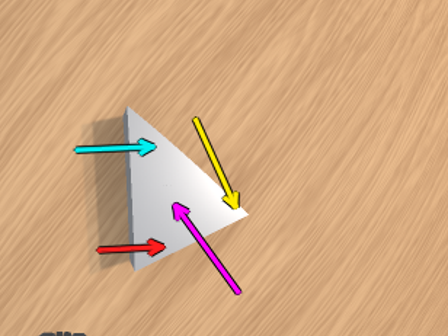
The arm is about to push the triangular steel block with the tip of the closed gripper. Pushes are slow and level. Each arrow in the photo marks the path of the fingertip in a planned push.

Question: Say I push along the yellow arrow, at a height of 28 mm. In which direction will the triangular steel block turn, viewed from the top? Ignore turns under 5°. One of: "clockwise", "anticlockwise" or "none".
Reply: clockwise
